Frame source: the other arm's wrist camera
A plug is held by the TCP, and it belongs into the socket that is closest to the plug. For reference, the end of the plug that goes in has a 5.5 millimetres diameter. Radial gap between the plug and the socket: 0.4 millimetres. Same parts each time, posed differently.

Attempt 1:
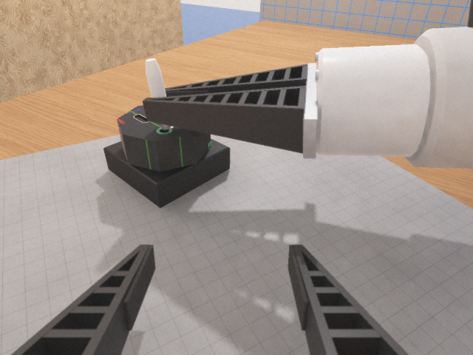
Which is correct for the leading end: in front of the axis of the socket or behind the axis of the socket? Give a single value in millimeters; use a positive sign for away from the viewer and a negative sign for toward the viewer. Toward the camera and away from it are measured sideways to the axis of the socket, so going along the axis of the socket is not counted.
-0.7
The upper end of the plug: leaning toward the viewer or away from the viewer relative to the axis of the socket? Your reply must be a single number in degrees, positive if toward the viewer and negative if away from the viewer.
-4
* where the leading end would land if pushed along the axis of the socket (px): [166, 130]
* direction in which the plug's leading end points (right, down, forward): [0.09, 0.84, 0.53]

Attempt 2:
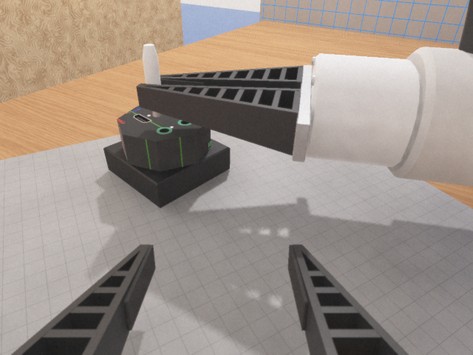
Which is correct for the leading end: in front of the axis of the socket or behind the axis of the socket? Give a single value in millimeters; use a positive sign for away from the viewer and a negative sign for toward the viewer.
3.5
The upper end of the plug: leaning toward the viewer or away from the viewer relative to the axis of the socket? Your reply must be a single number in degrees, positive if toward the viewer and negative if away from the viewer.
-3
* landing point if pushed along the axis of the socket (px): [158, 128]
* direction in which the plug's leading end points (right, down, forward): [-0.02, 0.85, 0.52]

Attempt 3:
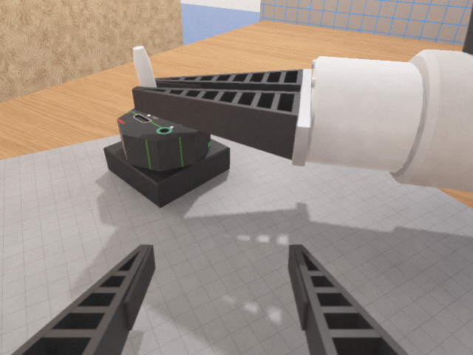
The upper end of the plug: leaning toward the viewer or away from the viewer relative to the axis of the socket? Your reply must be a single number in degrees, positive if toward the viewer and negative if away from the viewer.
2
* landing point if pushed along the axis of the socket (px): [158, 131]
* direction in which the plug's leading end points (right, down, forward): [0.08, 0.78, 0.62]

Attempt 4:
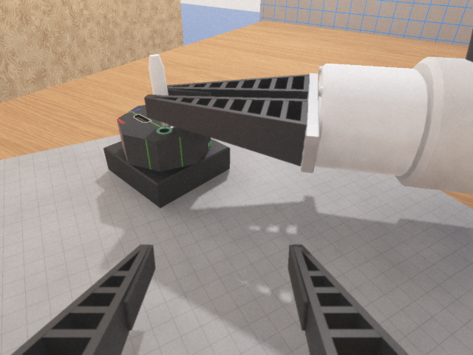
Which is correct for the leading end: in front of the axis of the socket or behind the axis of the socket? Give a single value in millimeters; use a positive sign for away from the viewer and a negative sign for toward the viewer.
-0.6
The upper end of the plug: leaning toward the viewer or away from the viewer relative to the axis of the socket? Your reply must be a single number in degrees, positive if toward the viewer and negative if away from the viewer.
-7
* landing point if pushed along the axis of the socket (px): [166, 130]
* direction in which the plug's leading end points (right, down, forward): [0.05, 0.88, 0.47]

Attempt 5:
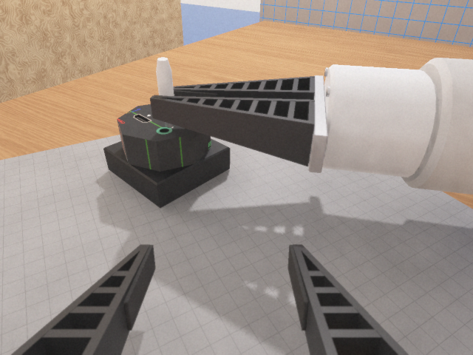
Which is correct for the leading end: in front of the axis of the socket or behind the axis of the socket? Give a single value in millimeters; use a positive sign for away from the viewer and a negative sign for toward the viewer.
0.5
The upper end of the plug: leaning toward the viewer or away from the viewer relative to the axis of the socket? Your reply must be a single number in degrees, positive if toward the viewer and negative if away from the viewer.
3
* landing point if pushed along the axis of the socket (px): [170, 129]
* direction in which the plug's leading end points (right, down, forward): [-0.03, 0.80, 0.61]

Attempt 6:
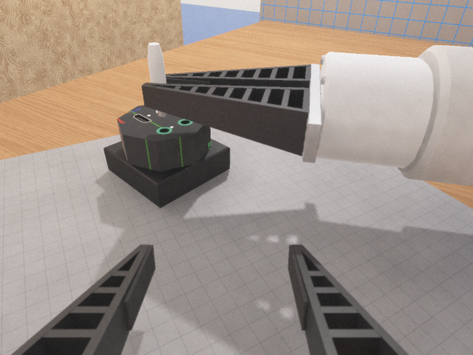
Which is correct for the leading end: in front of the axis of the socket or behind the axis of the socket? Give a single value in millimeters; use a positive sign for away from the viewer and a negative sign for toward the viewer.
0.0
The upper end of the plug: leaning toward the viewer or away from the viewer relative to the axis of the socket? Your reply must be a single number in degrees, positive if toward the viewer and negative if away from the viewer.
0
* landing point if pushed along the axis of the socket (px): [164, 130]
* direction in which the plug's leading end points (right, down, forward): [-0.02, 0.82, 0.57]
